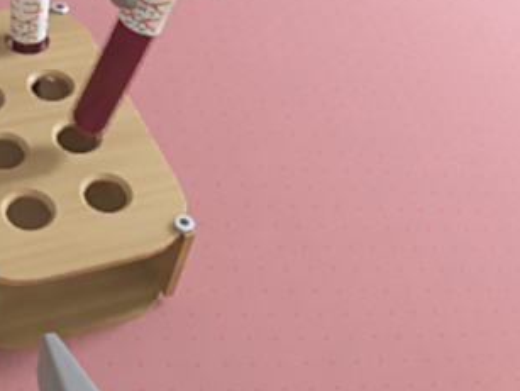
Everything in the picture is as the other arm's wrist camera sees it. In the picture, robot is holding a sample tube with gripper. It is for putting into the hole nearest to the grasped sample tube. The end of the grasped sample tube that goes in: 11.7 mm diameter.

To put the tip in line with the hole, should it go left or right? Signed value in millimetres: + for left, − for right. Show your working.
Tip at (86, 124), hole at (77, 135)
Gap along the axis ≈ 9.1 mm
Pushed straight in, it lands at (83, 147)
Its miss has a component of 7.5 px right
Scale that way ≈ 3.47 px/mm
Offset = 7.5 / 3.47 = 2.2 mm
=> 2.2
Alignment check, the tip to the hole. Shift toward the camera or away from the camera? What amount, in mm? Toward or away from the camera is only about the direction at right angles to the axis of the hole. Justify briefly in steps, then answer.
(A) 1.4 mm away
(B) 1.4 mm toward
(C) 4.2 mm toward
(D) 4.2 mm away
Tip at (86, 124), hole at (77, 135)
Gap along the axis ≈ 9.1 mm
Pushed straight in, it lands at (83, 147)
Its miss has a component of 10.3 px toward the camera
Scale that way ≈ 2.47 px/mm
Offset = 10.3 / 2.47 = 4.2 mm
=> D
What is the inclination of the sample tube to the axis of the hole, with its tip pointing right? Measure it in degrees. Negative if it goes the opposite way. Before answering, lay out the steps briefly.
Tip at (86, 124)
30 mm back along its center line: (130, 38)
If it were straight, that would be at (98, 40)
The difference has a component of 31.2 px right
At about 3.9 px/mm, that's 31.2 / 3.9 = 8.0 mm
Its back end leans asin(8.0 / 30) = 15° that way, so its tip points left
=> -15
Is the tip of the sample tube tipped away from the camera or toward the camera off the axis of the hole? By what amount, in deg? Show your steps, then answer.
If it were straight, the sample tube would be seen about 46° from end-on
It's seen about 56° from end-on
Its back end leans 56 - 46 = 10° away from the camera, so its tip points toward the camera
=> toward, 10°
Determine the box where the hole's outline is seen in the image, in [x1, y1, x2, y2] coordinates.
[55, 120, 98, 151]
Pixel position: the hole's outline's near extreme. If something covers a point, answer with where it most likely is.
(74, 151)
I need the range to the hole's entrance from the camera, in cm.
24.3 cm
